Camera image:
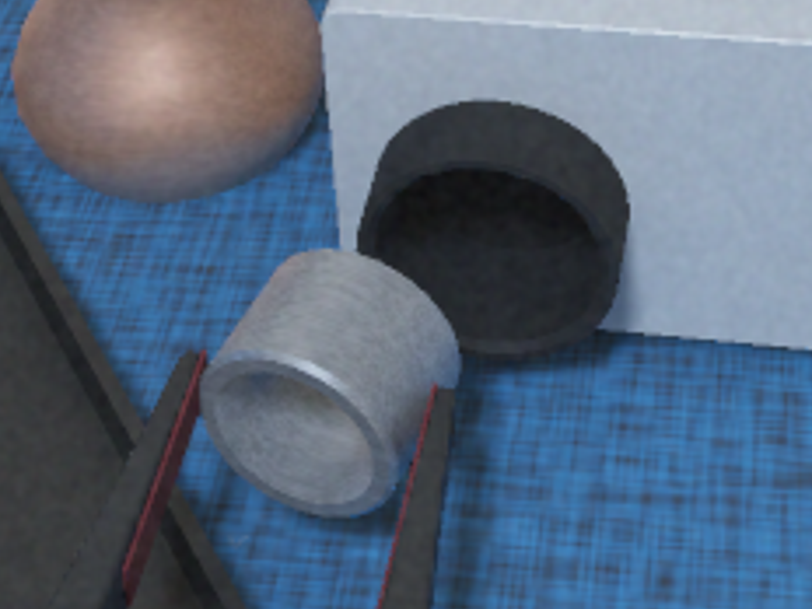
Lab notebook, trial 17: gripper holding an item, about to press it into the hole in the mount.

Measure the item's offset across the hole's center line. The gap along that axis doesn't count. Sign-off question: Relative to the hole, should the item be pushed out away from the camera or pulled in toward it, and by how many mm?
In toward the camera, 3 mm

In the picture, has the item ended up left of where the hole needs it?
Yes

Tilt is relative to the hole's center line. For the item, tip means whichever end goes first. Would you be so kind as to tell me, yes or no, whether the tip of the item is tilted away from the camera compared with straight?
No

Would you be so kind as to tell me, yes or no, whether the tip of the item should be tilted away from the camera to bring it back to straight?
Yes

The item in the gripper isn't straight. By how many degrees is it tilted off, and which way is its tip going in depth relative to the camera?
3°, tip toward the camera

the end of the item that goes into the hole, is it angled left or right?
right

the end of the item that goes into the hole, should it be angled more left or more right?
left
